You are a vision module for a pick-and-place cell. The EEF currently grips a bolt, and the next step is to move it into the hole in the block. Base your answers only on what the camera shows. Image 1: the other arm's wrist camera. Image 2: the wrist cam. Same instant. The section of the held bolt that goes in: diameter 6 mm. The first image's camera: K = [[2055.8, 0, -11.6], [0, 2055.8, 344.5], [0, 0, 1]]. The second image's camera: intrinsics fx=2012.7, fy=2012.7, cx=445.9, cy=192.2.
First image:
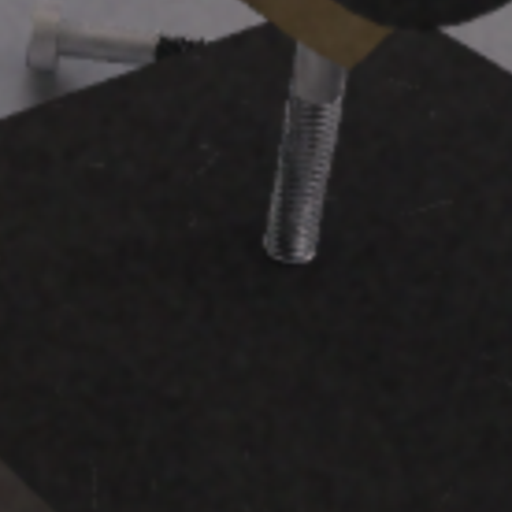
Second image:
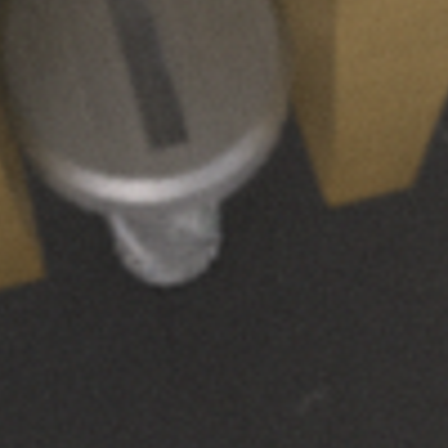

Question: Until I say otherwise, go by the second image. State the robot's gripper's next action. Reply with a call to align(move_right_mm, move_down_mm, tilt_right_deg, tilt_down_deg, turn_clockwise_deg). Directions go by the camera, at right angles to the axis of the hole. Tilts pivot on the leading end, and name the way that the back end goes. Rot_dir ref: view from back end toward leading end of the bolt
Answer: align(0.0, 0.0, 0, 0, 0)
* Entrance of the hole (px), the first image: (289, 250)
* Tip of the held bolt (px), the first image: (289, 249)
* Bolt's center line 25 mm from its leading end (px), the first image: (321, 66)
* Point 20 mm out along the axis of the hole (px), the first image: (314, 106)
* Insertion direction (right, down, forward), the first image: [-0.04, 0.77, 0.63]
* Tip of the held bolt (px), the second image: (167, 234)
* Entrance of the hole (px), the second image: (168, 235)
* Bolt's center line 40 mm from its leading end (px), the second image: (143, 59)
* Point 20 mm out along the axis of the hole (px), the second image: (158, 165)
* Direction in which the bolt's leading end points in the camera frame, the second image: [-0.11, 0.19, 0.98]
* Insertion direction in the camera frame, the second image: [-0.11, 0.19, 0.98]
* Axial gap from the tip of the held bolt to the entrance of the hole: 0.2 mm
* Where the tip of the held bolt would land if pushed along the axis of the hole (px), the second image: (167, 235)
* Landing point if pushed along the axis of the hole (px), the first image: (289, 250)

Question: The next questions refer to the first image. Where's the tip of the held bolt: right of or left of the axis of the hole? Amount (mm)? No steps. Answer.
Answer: 0.0 mm
